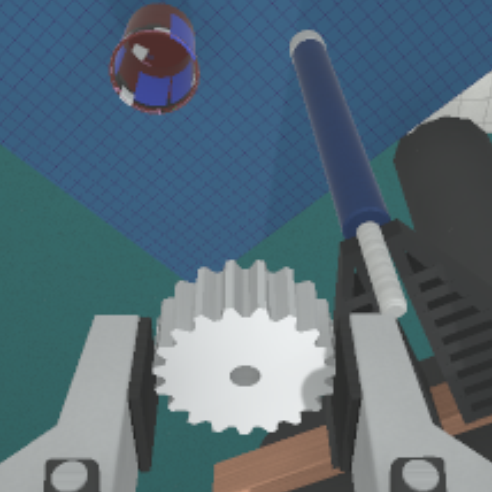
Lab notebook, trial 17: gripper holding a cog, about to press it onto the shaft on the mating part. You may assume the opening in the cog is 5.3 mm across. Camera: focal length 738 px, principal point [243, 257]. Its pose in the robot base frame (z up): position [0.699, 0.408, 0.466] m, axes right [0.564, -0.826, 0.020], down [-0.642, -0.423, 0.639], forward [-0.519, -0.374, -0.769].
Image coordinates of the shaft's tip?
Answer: [395, 312]
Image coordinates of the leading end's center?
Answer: [244, 326]
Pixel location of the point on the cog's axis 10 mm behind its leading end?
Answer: [245, 367]
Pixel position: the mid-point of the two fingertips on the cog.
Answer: [244, 354]
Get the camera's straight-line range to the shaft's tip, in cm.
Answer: 14.2 cm
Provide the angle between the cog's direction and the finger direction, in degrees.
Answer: 0°
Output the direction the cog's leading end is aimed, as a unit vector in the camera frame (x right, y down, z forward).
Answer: [0.00, -0.63, 0.78]
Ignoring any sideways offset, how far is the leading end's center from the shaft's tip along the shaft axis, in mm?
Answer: 2.6 mm
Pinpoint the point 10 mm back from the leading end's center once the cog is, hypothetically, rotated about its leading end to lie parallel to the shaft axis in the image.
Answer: [248, 367]
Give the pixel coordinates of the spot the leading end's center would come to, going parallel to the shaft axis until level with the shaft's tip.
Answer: [243, 317]
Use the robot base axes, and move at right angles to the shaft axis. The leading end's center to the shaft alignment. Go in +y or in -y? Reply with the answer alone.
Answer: -y
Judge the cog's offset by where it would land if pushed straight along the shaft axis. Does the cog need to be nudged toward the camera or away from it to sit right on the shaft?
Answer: Away from it
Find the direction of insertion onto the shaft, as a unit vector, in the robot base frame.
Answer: [-0.04, 0.03, -1.00]
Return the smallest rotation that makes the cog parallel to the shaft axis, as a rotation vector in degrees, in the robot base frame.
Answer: [3, 2, 0]
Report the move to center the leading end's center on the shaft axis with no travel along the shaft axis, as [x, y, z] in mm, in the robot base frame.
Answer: [15.6, -23.9, -1.3]
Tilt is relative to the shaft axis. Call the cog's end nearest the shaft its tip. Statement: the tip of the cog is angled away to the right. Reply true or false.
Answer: true
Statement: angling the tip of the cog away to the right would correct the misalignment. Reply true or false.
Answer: false
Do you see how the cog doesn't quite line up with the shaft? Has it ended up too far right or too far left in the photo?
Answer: It's ended up too far left.
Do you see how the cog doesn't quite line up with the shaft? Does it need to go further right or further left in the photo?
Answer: It needs to go further right.
